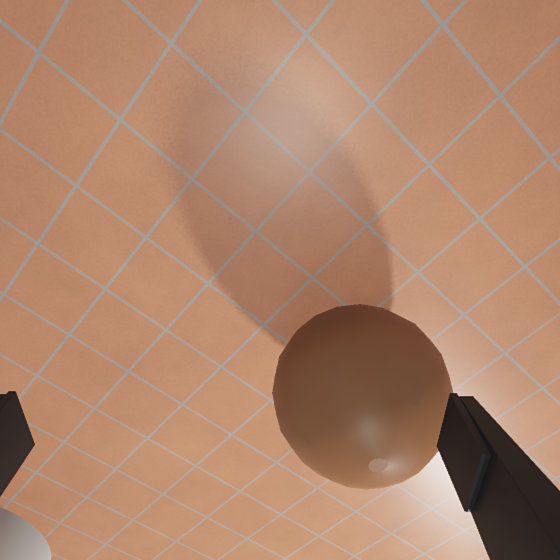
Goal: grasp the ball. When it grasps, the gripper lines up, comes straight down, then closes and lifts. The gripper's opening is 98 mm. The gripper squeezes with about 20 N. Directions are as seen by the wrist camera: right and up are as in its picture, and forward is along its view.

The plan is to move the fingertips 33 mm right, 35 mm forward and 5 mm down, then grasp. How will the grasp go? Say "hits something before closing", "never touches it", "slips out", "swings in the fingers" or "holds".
holds
